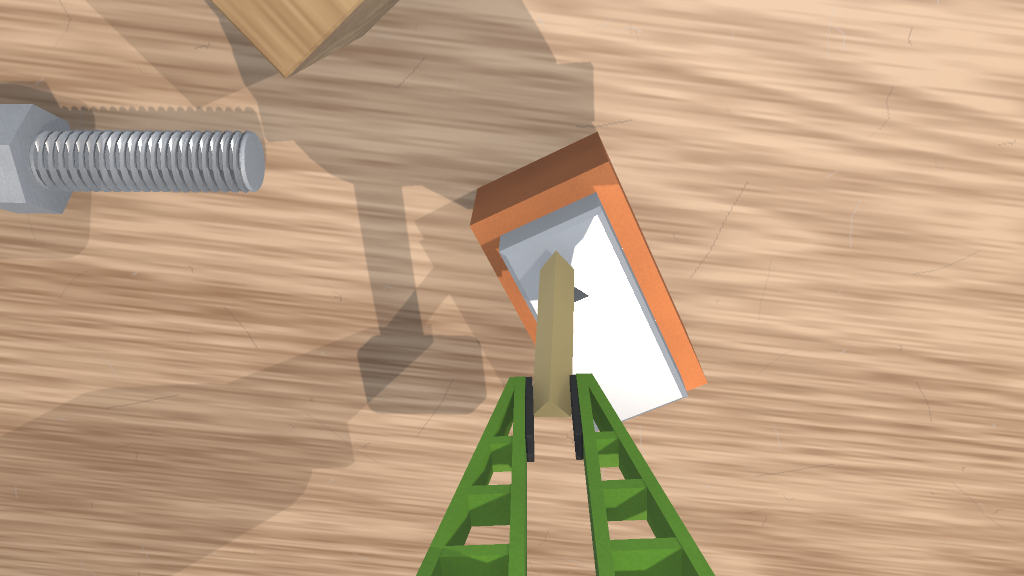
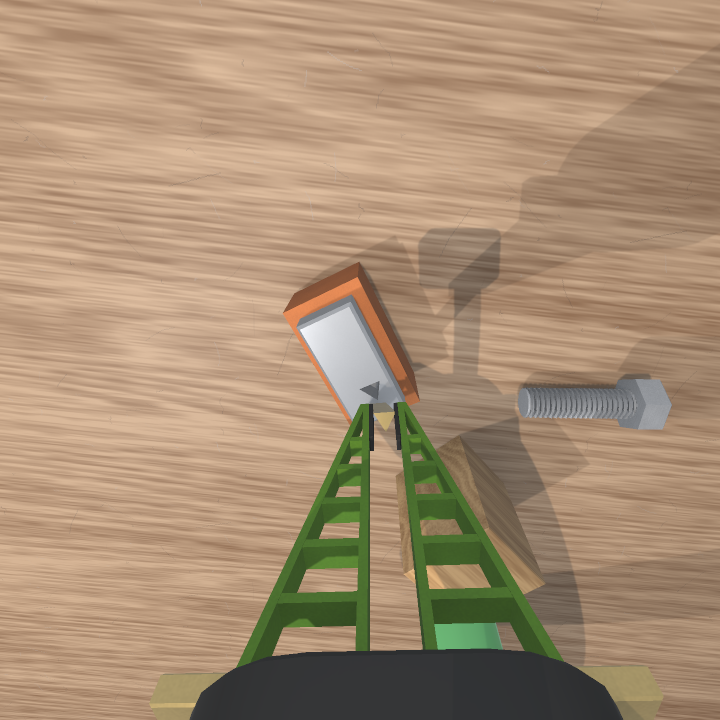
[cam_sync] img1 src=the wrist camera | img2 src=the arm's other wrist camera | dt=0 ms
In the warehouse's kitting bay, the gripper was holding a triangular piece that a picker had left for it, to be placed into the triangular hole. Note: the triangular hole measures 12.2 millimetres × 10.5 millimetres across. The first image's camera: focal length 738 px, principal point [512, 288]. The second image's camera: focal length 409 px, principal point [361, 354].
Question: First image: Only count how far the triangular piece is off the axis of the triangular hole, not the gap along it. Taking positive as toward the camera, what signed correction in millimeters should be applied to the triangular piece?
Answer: -10.7 mm

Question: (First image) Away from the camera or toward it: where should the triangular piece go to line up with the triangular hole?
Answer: Away from it

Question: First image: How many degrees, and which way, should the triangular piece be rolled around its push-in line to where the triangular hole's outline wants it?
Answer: 22° counterclockwise.

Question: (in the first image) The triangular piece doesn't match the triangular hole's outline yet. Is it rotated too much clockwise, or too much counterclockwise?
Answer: It's rotated too much clockwise.

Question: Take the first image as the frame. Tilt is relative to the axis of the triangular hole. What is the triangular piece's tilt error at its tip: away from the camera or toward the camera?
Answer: The tip is off by 26° toward the camera.

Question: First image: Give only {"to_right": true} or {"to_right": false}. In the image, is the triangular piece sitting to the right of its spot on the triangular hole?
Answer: {"to_right": false}

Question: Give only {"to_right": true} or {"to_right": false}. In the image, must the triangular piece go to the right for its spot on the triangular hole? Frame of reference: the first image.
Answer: {"to_right": true}

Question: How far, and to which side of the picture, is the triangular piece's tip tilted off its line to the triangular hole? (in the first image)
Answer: 6° to the right

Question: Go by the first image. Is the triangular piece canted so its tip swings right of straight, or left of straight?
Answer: Right

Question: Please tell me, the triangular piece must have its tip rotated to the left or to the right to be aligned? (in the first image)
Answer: To the left.
